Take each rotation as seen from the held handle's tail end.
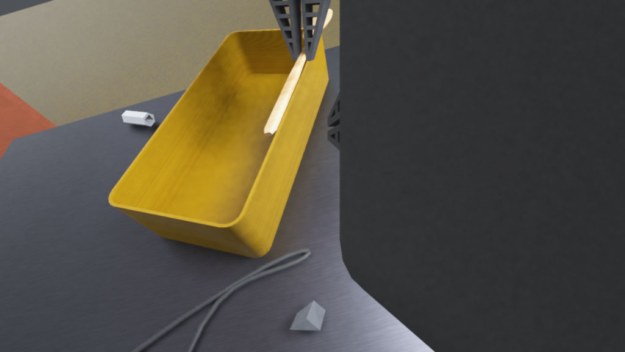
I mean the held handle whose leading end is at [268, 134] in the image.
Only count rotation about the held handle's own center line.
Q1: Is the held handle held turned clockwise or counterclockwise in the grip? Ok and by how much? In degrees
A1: Clockwise, 25°
